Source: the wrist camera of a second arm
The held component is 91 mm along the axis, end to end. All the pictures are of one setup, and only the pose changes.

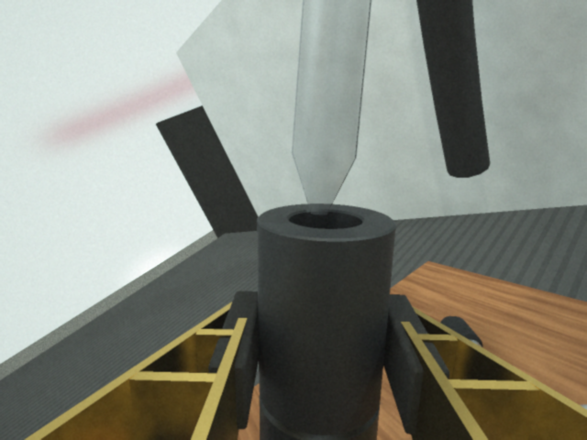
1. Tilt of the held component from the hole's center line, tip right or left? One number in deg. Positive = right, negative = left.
-3
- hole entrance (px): (325, 218)
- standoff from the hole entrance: 1.2 mm

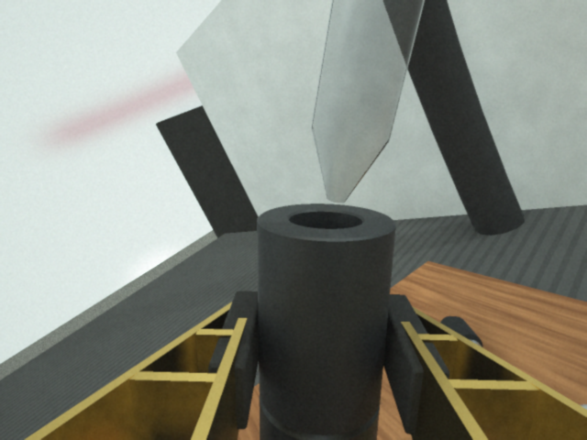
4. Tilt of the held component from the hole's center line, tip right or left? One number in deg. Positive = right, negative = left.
-9
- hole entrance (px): (325, 218)
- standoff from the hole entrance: 6.1 mm

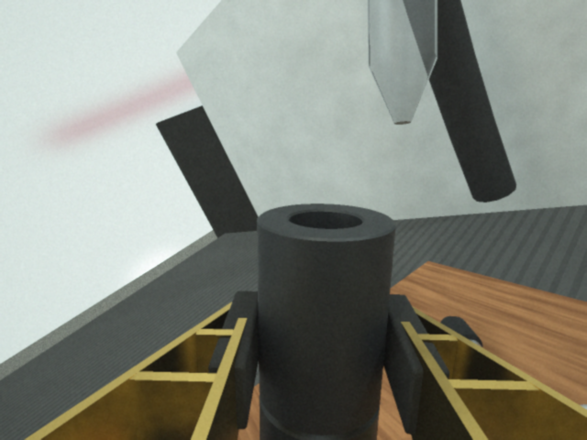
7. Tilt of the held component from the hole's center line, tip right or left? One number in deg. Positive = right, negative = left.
4
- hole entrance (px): (325, 218)
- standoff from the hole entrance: 19.4 mm

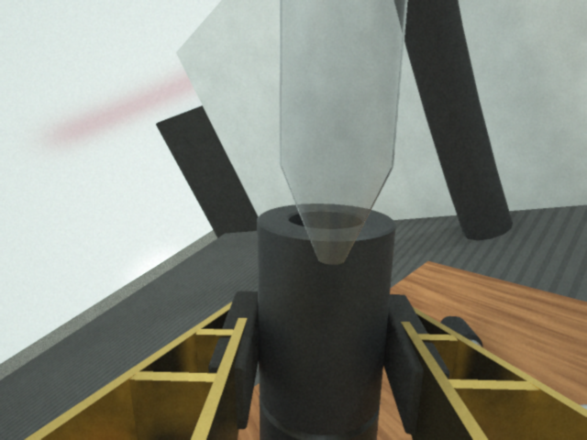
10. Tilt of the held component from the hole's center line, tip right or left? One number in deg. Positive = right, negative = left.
0
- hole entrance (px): (325, 218)
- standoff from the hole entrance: 2.9 mm

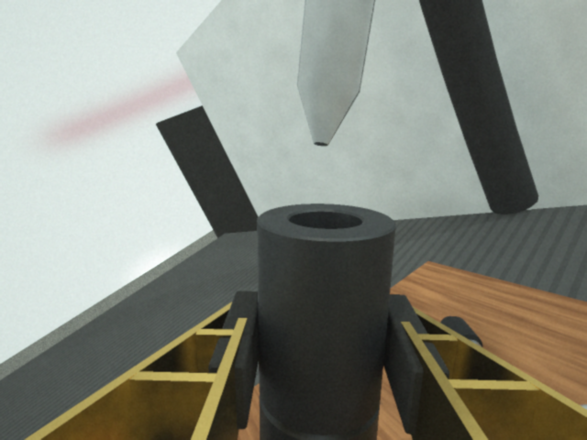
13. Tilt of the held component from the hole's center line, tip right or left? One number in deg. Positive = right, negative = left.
-6
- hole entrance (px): (325, 218)
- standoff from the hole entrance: 14.7 mm

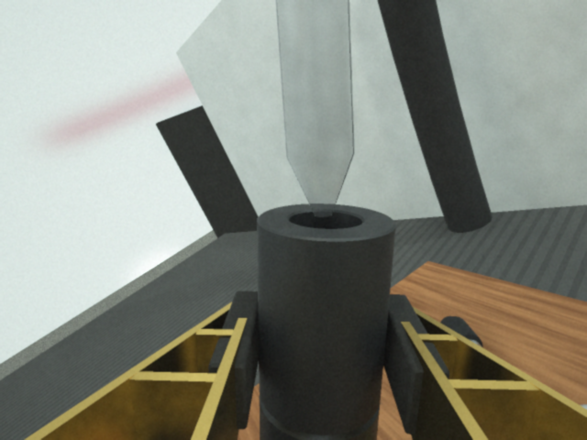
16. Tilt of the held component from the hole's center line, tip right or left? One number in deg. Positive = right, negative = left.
5
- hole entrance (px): (325, 218)
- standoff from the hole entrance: 1.5 mm
